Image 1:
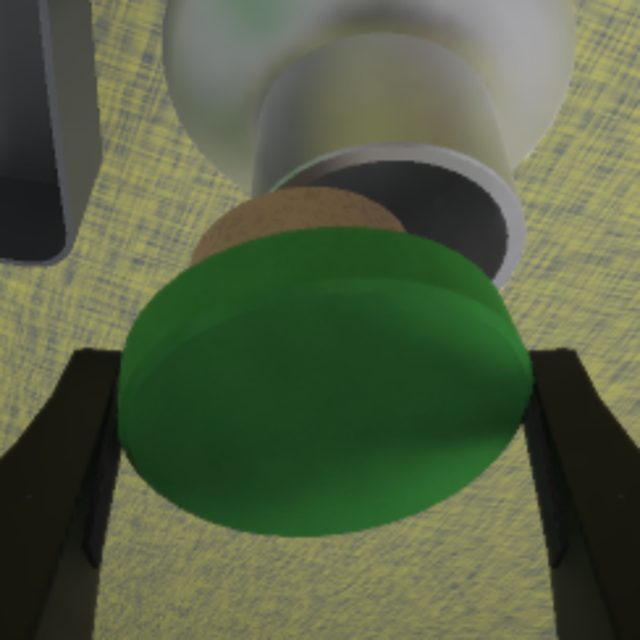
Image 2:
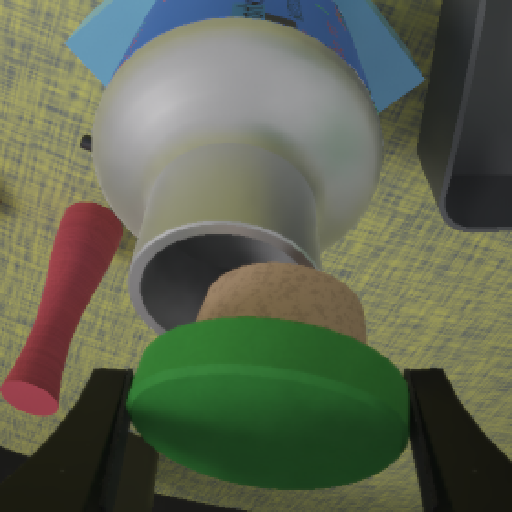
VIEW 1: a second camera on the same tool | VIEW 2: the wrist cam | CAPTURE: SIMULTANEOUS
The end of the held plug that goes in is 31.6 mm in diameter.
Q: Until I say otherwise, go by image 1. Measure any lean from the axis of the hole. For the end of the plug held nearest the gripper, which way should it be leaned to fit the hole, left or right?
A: left
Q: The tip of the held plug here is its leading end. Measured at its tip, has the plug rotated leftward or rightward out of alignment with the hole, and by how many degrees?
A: Leftward, 8°
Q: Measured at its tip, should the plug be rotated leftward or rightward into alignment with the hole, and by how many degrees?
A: Rightward, 8°
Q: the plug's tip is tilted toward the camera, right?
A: no
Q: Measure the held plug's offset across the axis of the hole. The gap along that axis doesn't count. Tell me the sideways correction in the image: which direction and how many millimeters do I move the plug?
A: Right, 11.0 mm
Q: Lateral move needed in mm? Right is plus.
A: 11.0 mm
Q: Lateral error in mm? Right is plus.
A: -11.0 mm
